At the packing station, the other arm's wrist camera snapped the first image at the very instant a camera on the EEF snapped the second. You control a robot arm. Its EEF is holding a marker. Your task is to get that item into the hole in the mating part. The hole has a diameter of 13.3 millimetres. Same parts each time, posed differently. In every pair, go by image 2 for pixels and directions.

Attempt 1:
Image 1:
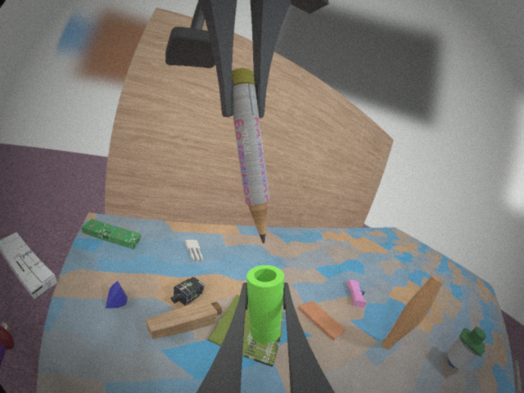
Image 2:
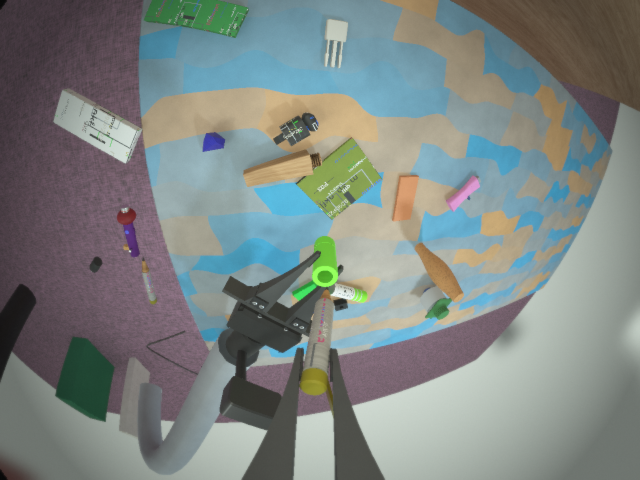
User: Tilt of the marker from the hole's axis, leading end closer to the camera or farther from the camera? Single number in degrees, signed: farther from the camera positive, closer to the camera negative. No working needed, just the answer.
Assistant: +6
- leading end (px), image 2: (327, 287)
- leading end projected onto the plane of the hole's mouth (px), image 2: (326, 273)

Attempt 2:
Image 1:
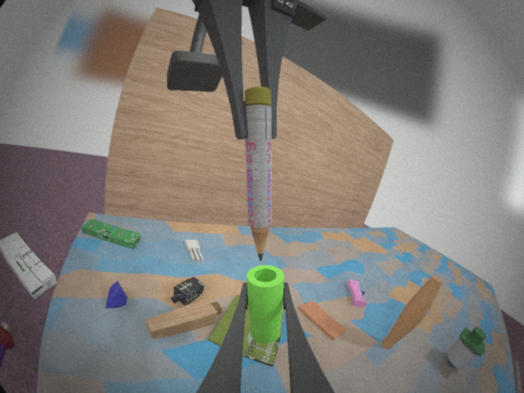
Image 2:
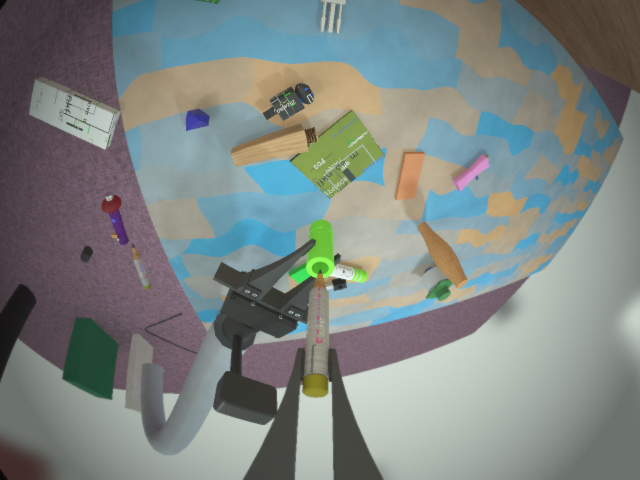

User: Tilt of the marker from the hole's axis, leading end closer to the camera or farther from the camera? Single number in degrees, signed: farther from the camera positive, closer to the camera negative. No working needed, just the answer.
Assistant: 0
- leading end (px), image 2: (320, 269)
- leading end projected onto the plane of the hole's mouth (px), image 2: (320, 263)

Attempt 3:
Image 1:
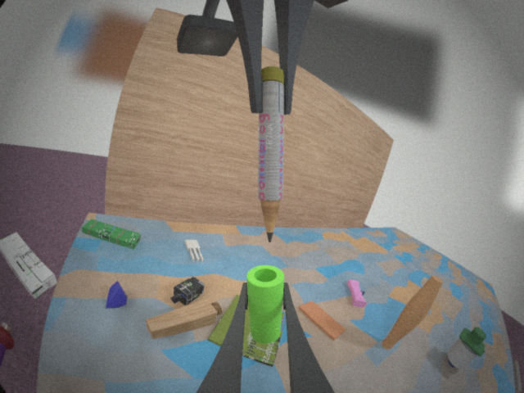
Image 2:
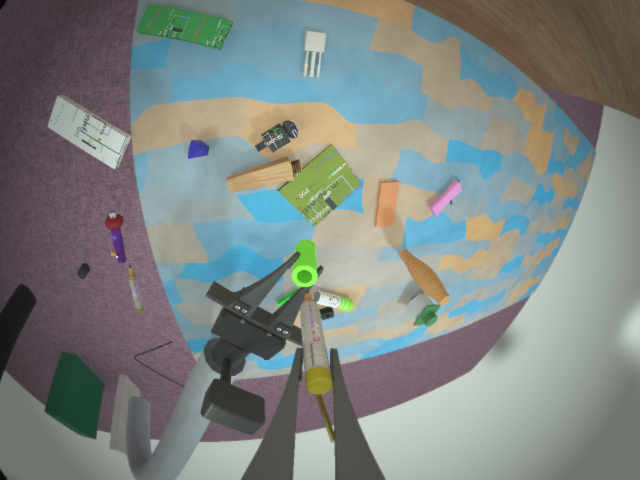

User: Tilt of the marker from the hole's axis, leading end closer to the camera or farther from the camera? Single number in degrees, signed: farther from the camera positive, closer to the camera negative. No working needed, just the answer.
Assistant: +5
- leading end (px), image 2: (307, 291)
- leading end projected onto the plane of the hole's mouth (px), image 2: (307, 276)

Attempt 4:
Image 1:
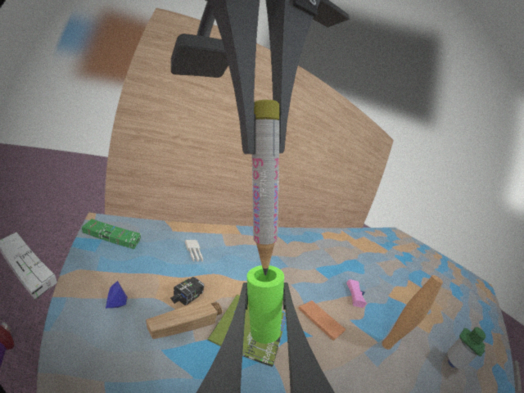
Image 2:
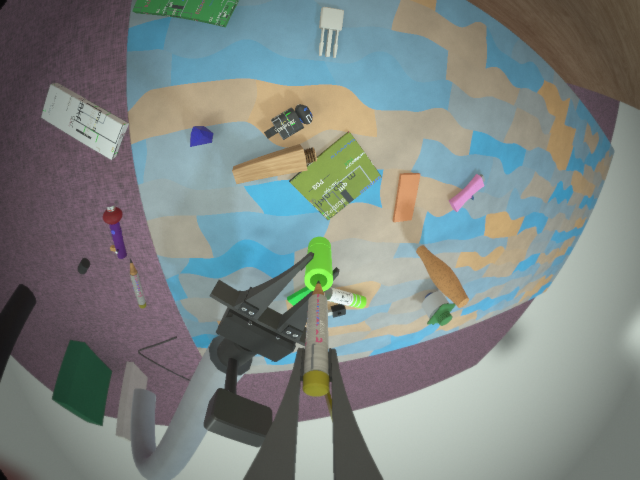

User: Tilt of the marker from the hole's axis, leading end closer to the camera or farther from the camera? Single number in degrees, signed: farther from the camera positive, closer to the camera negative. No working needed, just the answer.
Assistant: 0
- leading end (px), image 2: (318, 281)
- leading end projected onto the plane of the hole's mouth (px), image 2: (318, 280)

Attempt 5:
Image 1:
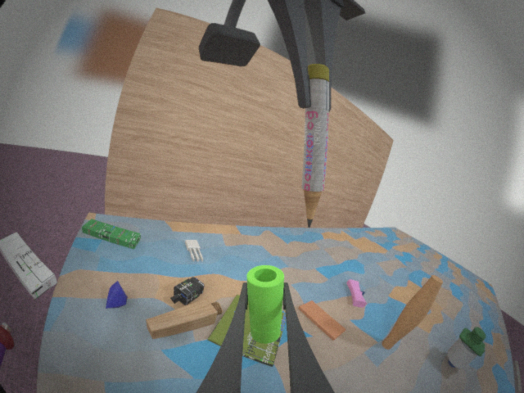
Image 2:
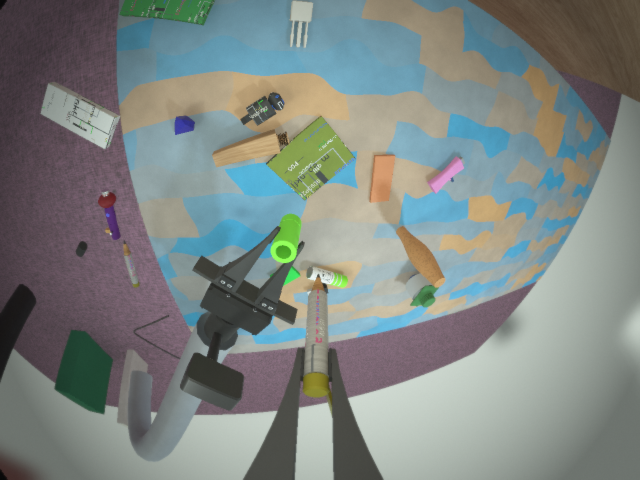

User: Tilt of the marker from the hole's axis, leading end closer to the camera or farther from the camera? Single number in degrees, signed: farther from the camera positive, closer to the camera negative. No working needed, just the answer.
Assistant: -2
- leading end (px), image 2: (318, 274)
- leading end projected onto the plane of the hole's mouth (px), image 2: (318, 256)

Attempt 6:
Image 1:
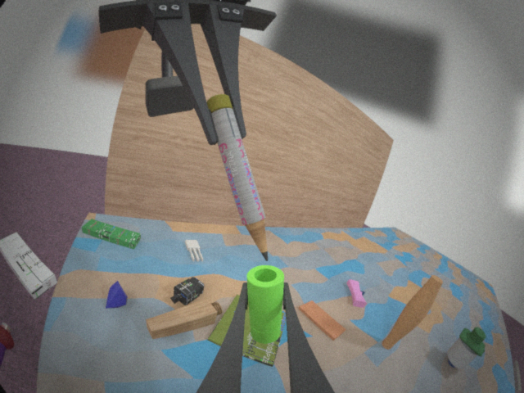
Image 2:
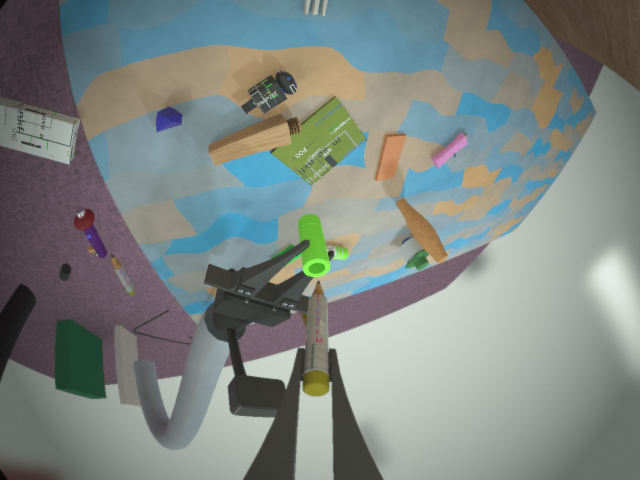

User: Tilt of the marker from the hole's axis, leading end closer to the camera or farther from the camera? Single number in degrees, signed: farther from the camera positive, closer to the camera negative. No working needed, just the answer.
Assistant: +18
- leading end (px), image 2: (318, 281)
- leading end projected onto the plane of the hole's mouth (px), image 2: (316, 269)
